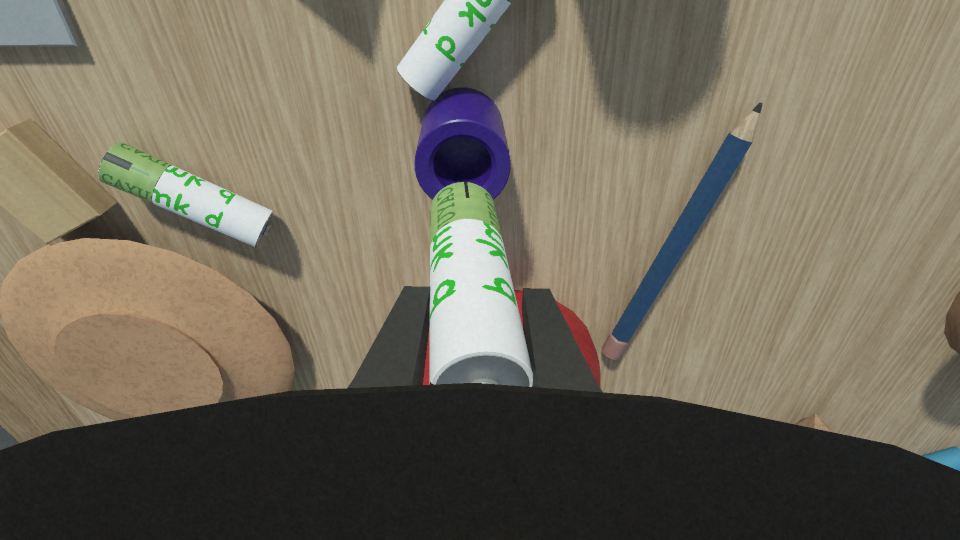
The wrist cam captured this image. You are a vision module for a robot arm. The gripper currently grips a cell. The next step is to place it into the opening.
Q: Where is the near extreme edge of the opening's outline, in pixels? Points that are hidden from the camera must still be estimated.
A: [462, 139]

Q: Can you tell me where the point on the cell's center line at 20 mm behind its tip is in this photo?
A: [468, 263]

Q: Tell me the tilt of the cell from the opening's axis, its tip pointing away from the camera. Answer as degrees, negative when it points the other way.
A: 0

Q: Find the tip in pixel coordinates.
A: [462, 211]

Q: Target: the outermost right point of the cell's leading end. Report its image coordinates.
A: [495, 210]

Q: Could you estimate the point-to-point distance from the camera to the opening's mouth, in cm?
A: 13.6 cm

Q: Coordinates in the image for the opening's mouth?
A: [462, 167]

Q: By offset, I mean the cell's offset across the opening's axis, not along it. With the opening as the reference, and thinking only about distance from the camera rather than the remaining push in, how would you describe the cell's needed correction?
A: Further from the camera

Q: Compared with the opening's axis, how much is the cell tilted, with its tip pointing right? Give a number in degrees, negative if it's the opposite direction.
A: -3

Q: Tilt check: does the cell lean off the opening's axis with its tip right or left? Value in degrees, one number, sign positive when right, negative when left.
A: -3

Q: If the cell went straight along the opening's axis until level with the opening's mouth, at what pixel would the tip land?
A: [463, 155]

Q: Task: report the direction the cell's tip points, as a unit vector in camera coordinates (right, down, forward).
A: [-0.08, -0.59, 0.81]
